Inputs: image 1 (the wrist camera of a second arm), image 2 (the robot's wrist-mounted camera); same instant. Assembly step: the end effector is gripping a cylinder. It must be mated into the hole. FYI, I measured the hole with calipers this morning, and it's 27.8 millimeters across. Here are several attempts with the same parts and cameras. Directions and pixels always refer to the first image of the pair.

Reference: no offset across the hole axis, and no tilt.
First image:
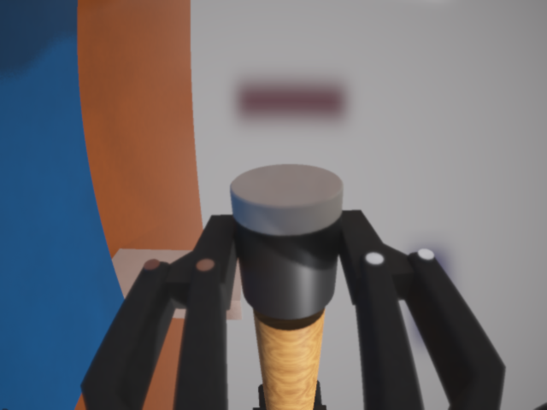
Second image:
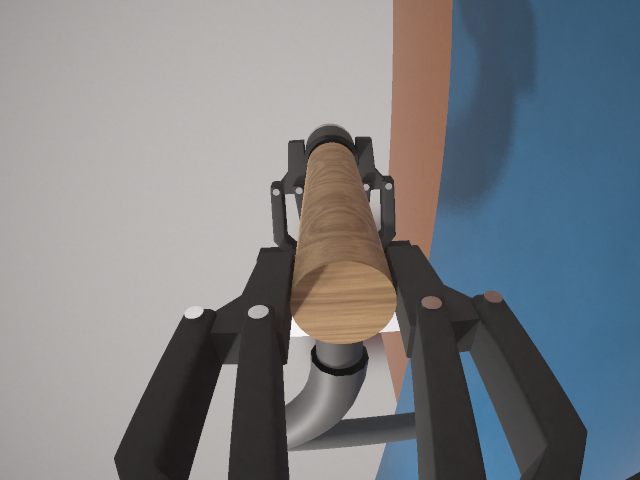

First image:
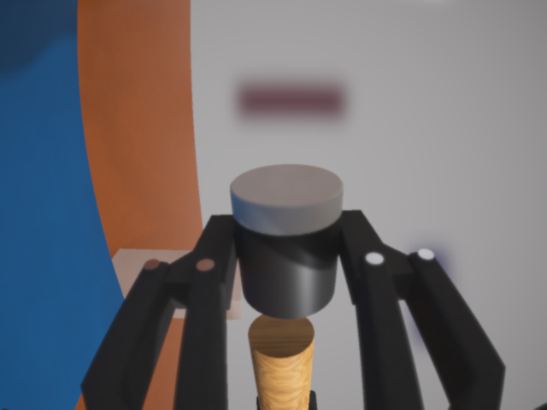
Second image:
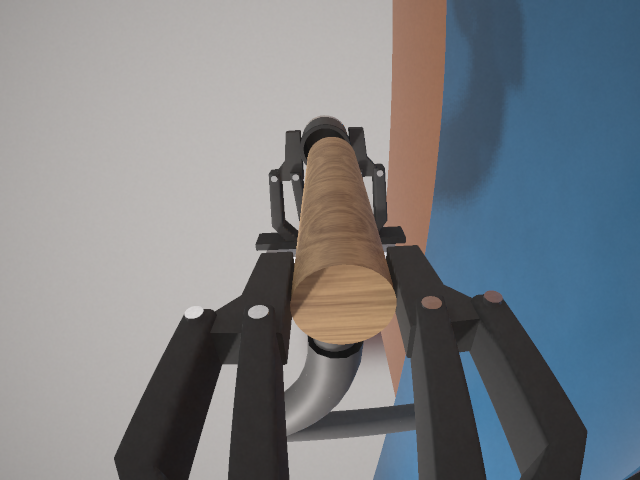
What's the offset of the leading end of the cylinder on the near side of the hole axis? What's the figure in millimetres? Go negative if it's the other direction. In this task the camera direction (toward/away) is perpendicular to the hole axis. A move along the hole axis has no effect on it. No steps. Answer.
+0.1
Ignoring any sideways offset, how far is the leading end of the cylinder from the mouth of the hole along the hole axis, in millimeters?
26.0 mm

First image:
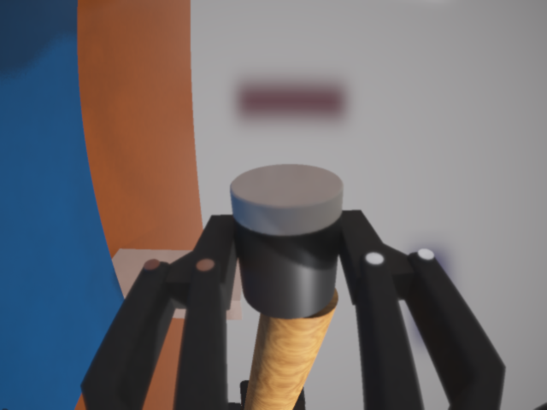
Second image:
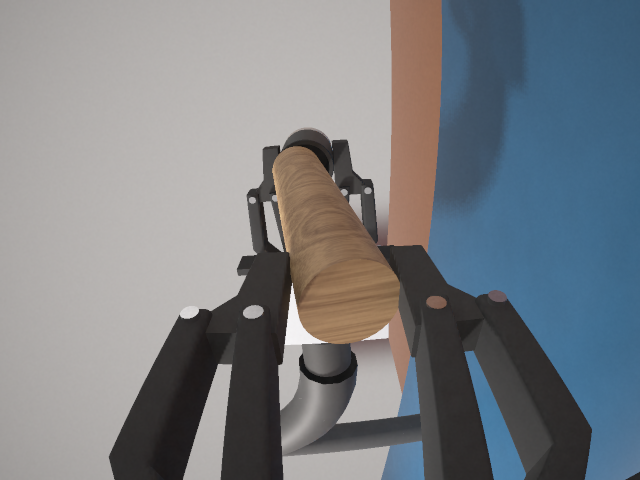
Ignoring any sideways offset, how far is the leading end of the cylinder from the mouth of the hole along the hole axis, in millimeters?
2.6 mm

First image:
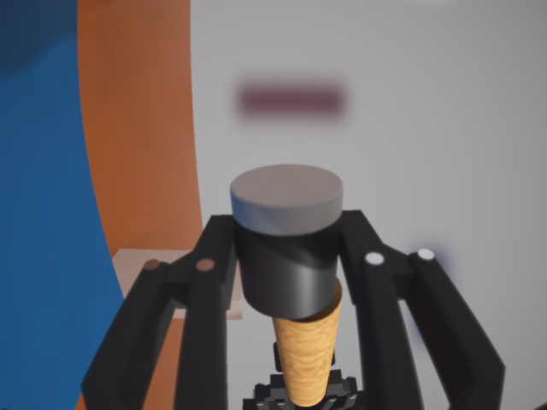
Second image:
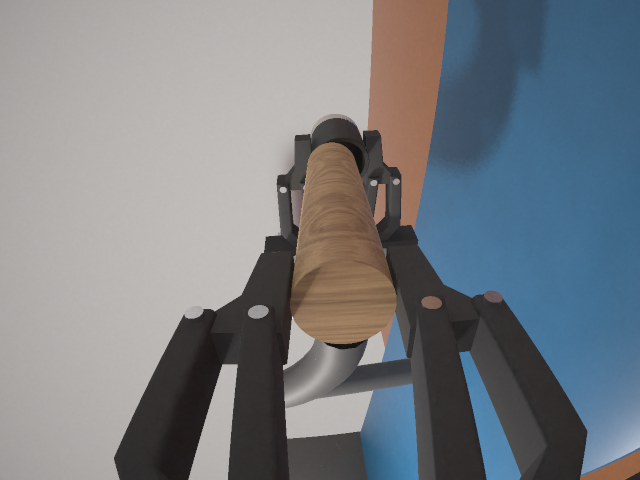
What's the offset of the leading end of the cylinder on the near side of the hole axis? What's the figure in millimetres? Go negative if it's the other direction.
-0.7
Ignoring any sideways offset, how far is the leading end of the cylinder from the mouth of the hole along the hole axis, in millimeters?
3.0 mm

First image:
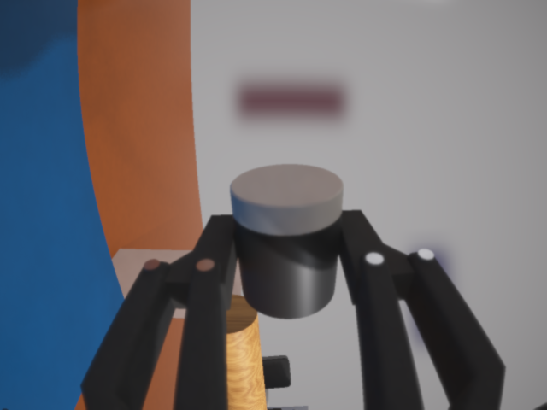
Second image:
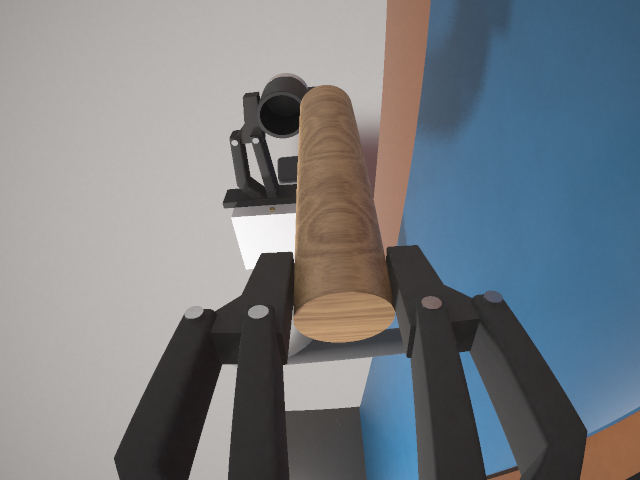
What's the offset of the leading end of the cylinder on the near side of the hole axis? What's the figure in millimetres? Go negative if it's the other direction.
-18.2
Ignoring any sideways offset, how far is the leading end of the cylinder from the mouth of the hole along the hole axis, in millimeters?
29.2 mm
